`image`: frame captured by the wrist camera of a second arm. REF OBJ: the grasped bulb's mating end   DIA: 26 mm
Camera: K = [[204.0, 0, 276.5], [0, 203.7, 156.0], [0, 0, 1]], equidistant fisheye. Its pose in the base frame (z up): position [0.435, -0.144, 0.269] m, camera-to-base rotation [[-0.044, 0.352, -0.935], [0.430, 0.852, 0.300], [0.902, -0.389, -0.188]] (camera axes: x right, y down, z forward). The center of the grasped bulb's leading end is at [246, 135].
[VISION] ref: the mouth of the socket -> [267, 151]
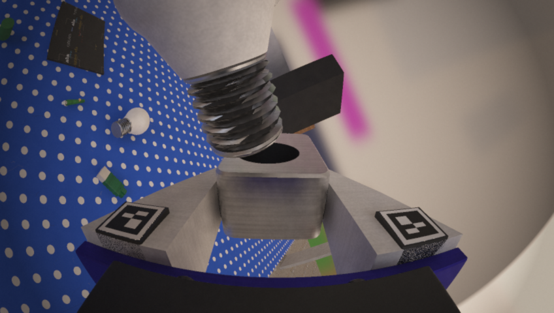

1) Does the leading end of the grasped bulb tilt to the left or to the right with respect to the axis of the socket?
Right

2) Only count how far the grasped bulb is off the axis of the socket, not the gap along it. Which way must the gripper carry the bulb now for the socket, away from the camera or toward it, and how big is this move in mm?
Away from the camera, 15.7 mm.

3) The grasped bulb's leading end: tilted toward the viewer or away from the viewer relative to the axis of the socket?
Away

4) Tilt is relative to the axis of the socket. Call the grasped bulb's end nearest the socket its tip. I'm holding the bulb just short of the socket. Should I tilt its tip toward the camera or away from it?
Toward the camera.

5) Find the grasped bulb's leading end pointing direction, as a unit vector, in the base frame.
[-0.29, 0.93, -0.24]

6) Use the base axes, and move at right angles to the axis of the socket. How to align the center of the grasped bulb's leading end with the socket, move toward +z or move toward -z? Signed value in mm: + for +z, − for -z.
+5.2

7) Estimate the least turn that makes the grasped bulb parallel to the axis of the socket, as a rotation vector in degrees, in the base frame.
[-12, -8, -15]
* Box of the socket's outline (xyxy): [235, 142, 299, 163]
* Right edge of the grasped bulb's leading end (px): [280, 128]
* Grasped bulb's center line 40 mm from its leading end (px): [210, 16]
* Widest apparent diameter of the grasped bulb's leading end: 70 px
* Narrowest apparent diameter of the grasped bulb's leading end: 34 px
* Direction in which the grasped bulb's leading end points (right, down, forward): [0.20, 0.78, 0.60]
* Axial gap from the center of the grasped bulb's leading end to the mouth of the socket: 11.1 mm
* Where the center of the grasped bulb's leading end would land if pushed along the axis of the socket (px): [247, 166]
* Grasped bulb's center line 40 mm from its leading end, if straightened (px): [247, 17]
